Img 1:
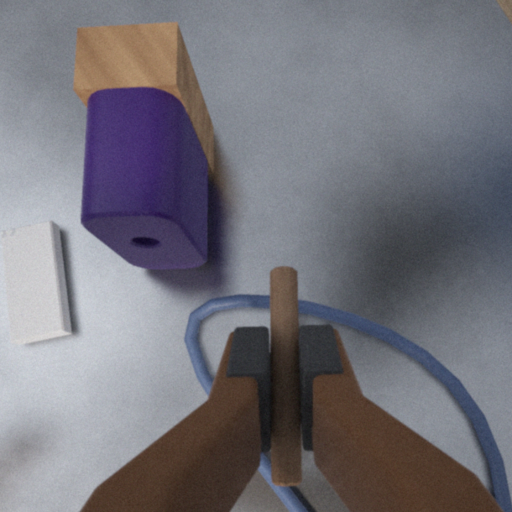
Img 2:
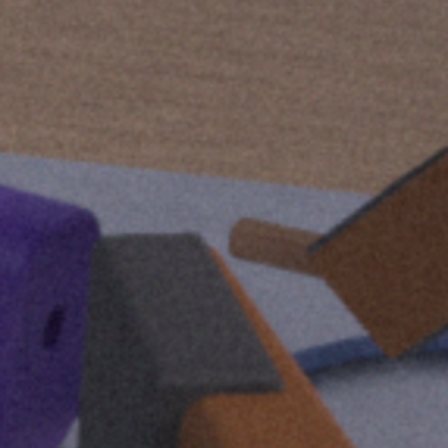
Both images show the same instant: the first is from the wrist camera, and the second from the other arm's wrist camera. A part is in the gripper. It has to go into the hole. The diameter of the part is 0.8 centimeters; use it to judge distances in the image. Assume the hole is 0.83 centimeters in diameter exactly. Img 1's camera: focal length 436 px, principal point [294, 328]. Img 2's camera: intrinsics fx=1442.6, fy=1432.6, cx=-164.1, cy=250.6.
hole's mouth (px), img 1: [145, 242]
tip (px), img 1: [283, 270]
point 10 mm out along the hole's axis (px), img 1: [144, 273]
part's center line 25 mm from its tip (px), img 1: [284, 355]
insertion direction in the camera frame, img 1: [-0.03, -0.98, 0.18]
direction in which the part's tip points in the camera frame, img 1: [-0.02, -0.97, 0.22]
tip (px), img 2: [235, 236]
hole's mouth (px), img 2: [56, 329]
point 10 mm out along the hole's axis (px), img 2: [107, 346]
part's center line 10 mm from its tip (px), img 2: [286, 248]
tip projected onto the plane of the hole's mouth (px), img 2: [171, 218]
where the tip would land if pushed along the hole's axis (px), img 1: [282, 227]

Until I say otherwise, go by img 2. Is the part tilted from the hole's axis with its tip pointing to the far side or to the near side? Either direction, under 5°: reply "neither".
neither

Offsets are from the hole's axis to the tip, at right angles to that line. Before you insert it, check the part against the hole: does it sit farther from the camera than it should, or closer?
Farther

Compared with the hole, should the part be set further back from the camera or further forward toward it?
Further forward

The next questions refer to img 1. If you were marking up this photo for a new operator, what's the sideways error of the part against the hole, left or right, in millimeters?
Right, 41 mm

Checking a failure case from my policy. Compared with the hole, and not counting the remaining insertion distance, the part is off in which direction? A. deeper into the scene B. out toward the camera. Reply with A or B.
B
